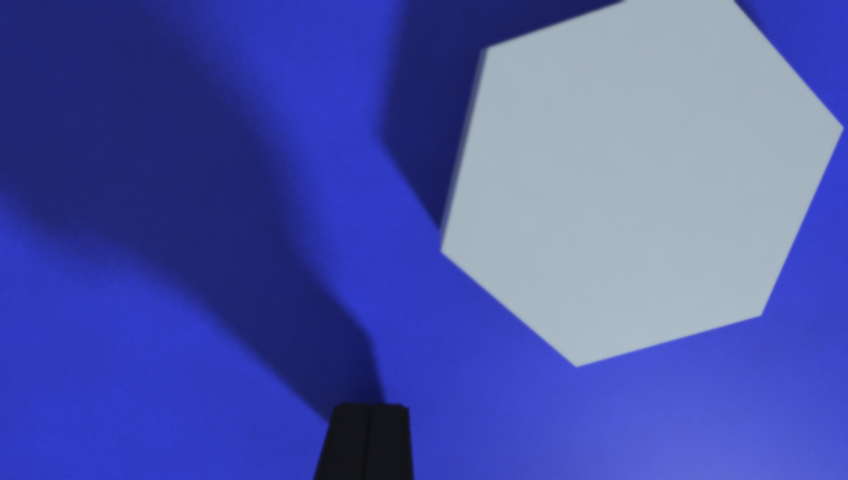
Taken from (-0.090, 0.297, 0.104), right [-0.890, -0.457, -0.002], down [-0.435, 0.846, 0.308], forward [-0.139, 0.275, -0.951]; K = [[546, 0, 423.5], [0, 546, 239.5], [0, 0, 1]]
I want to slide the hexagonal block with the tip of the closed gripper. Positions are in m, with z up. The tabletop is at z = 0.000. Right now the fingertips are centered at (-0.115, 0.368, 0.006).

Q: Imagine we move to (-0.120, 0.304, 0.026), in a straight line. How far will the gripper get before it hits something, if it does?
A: All the way
